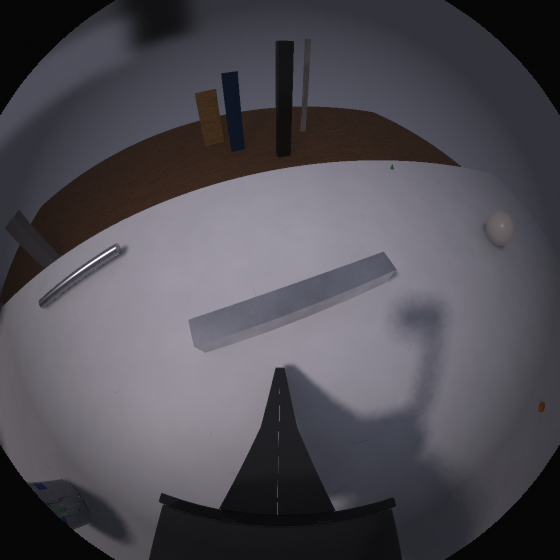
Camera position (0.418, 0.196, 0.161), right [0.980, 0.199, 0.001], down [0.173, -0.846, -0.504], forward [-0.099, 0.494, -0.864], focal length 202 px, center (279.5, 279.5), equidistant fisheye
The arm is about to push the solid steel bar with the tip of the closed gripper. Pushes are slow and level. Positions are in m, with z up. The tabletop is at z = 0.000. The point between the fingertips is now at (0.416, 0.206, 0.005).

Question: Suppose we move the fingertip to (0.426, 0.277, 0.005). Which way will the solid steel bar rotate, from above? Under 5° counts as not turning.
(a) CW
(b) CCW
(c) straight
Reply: c

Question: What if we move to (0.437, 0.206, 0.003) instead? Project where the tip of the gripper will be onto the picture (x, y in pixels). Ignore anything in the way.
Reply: (307, 377)
